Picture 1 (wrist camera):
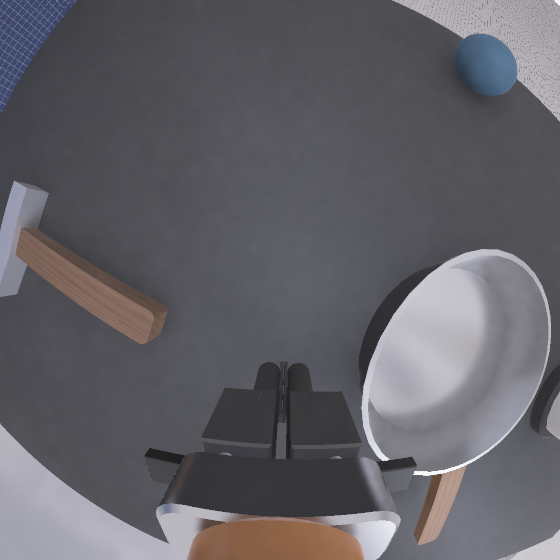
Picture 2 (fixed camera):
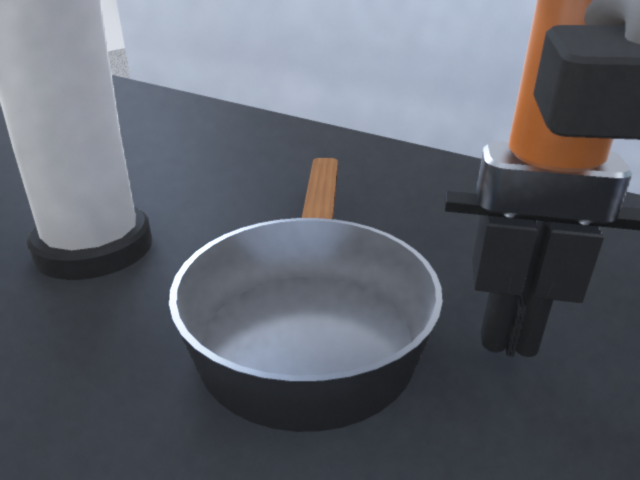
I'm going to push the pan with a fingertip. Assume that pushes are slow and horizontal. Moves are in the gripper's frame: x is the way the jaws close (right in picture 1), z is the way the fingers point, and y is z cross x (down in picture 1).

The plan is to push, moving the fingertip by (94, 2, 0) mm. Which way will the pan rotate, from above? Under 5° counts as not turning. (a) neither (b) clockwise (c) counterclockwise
a
